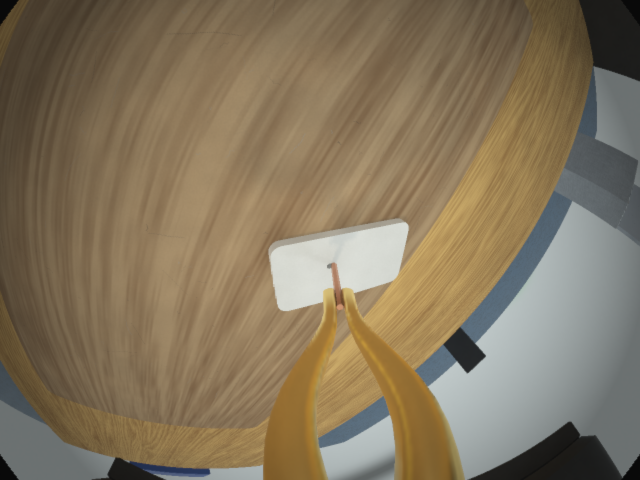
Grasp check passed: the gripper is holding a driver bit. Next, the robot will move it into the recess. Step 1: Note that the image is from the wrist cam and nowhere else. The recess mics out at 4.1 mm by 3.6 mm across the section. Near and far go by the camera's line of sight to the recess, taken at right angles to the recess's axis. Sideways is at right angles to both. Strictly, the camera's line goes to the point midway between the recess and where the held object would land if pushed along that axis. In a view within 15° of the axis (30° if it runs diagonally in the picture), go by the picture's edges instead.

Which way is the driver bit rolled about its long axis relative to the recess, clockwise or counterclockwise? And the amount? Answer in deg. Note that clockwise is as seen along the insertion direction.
Hard to tell from this view: probably between 45 degrees clockwise and 9 degrees counterclockwise. I'd look again from closer, or from another side.
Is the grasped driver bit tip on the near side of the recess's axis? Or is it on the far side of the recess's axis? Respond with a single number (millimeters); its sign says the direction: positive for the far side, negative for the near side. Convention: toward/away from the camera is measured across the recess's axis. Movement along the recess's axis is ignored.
0
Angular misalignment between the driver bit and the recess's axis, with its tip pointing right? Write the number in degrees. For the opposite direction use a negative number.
+10
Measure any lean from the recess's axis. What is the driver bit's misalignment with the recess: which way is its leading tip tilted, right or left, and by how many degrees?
Right, 10 degrees
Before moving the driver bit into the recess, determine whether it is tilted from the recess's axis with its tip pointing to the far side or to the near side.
far side
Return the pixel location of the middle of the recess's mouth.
(329, 266)
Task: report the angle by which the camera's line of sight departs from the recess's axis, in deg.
44
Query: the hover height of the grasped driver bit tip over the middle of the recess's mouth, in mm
1
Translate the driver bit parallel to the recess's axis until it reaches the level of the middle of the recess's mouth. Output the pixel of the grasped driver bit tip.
(332, 263)
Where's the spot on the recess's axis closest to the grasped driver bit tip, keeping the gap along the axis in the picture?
(330, 267)
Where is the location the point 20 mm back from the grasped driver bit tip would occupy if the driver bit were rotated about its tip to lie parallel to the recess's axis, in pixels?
(349, 287)
